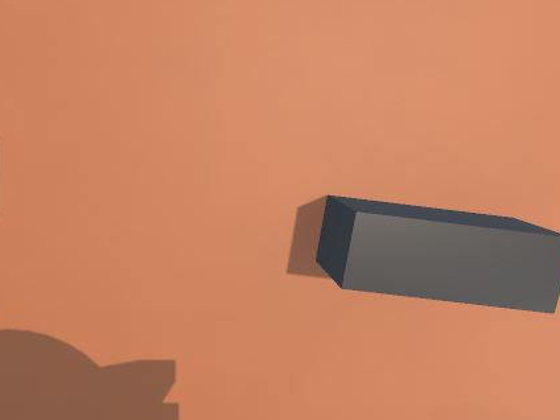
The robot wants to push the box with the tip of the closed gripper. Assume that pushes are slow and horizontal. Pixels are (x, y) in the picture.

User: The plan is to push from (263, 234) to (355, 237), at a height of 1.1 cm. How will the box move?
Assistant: It slides along with almost no turn.
